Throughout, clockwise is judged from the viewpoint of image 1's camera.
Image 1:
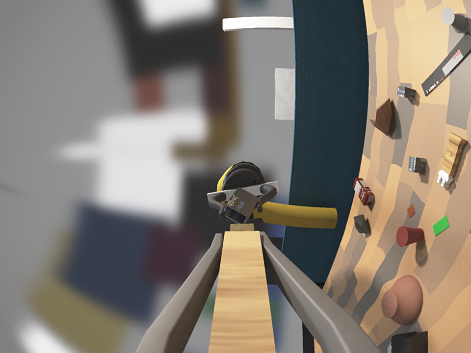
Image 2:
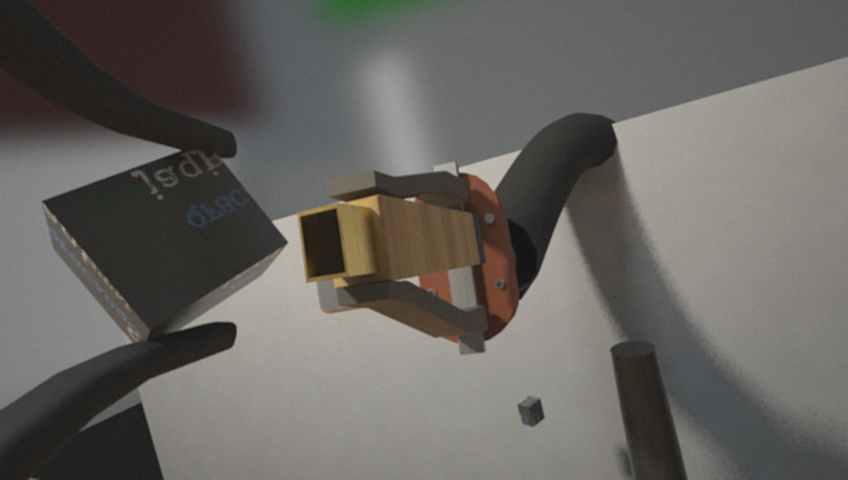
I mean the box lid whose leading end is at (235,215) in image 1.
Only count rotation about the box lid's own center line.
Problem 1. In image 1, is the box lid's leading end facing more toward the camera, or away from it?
Toward
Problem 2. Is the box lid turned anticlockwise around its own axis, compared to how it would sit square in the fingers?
No
